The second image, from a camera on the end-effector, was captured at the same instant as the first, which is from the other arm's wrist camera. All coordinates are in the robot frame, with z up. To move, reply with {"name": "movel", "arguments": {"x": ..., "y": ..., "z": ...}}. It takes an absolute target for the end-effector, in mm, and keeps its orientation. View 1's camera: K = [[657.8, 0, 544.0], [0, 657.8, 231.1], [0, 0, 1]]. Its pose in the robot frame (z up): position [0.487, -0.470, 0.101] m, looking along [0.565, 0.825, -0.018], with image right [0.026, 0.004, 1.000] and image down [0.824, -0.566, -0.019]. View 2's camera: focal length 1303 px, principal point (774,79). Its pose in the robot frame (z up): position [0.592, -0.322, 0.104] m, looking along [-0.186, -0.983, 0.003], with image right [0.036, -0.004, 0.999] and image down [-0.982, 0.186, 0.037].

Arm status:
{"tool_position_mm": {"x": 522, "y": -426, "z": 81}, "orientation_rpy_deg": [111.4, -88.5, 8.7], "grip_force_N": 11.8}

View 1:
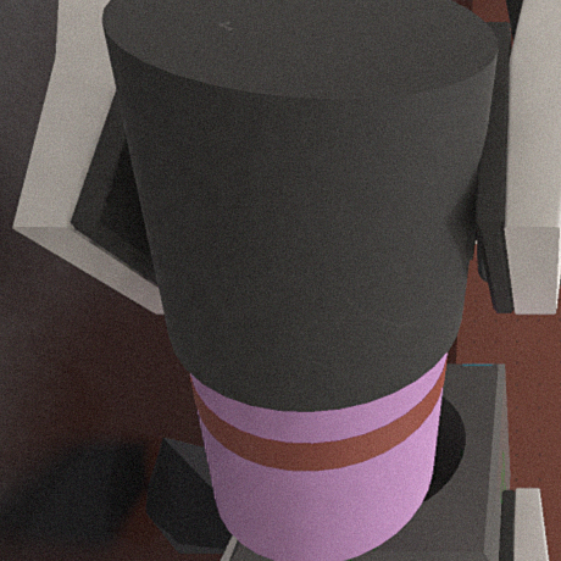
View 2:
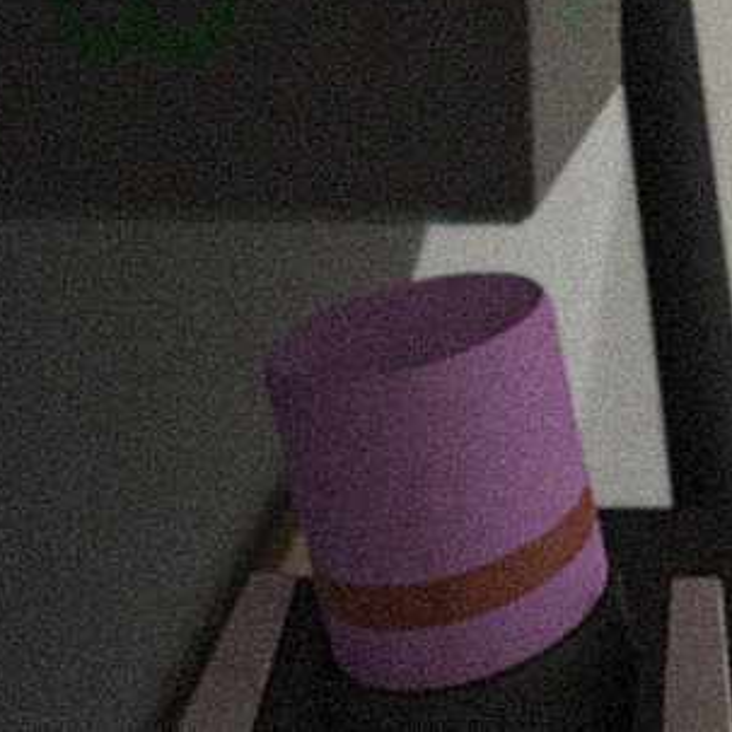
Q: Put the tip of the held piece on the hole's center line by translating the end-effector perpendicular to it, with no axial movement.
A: {"name": "movel", "arguments": {"x": 522, "y": -408, "z": 81}}
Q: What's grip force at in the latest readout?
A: 11.8 N
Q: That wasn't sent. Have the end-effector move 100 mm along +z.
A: {"name": "movel", "arguments": {"x": 522, "y": -426, "z": 181}}
